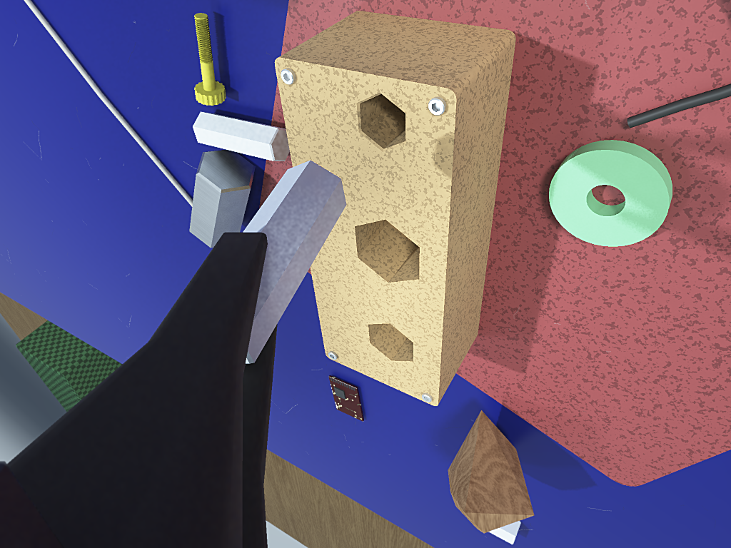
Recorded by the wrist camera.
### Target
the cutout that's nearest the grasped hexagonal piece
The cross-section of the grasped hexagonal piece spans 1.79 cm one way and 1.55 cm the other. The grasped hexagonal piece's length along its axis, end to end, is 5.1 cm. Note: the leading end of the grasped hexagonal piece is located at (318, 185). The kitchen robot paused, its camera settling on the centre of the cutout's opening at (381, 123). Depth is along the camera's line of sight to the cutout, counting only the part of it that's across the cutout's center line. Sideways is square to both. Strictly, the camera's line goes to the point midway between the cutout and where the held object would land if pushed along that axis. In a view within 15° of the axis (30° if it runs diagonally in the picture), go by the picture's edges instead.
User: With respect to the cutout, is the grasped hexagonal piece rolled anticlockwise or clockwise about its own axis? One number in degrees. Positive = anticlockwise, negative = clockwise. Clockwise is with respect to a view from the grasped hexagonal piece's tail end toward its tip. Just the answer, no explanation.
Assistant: 0
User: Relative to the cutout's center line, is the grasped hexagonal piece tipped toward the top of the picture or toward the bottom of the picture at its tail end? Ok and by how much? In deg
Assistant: 11° down
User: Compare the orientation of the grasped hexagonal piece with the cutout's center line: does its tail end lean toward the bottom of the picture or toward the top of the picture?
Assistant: Down
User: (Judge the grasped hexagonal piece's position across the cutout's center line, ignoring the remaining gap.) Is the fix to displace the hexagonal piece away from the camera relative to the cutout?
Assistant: Yes
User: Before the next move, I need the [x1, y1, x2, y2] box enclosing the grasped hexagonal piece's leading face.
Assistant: [292, 162, 344, 207]
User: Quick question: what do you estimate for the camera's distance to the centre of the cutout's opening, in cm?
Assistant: 17.3 cm
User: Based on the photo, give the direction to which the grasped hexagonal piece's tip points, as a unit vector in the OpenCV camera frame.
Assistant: [0.37, -0.74, 0.55]
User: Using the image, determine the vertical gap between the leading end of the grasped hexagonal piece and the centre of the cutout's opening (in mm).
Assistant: 39.1
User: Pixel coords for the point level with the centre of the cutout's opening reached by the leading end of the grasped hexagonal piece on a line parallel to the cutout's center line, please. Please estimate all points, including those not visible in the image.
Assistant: (389, 121)
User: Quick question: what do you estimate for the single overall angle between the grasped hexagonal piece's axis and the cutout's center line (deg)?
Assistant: 11
